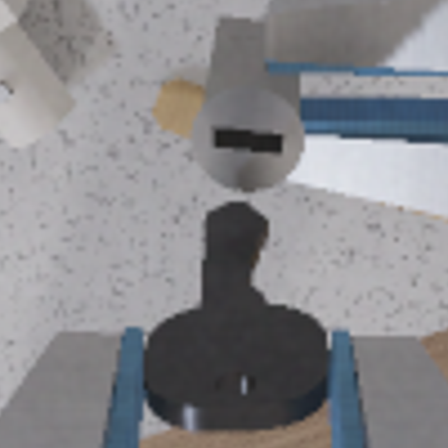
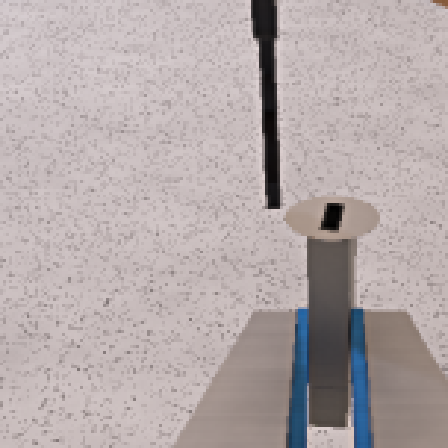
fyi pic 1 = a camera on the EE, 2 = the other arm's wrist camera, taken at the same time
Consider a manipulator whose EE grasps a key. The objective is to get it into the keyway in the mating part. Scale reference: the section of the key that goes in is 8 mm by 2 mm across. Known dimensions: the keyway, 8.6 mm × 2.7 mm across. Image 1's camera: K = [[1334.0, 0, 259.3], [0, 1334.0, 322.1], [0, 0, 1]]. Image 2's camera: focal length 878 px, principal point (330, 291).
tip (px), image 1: (238, 208)
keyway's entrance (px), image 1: (247, 140)
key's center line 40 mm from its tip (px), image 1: (236, 393)
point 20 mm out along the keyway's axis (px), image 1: (240, 216)
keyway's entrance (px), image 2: (332, 217)
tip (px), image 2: (273, 204)
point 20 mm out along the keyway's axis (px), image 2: (332, 83)
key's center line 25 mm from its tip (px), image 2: (267, 34)
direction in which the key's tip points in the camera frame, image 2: [0.00, 0.83, 0.56]
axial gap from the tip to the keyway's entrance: 1.4 mm
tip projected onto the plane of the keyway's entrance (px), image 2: (274, 213)
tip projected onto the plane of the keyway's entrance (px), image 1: (238, 202)
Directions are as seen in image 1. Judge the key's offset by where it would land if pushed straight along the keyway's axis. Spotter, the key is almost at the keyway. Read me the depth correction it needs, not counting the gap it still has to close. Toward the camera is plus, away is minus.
+8.6 mm
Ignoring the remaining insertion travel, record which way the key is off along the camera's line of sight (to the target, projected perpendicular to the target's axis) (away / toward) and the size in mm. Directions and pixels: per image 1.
Away, 8.6 mm
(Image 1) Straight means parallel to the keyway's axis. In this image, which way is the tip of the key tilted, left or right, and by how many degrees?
Left, 2 degrees
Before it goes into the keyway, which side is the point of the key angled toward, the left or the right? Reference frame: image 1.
It's angled toward the left.
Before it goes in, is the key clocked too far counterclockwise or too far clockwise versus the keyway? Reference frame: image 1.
counterclockwise
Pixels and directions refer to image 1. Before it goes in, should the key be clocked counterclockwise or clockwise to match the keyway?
clockwise
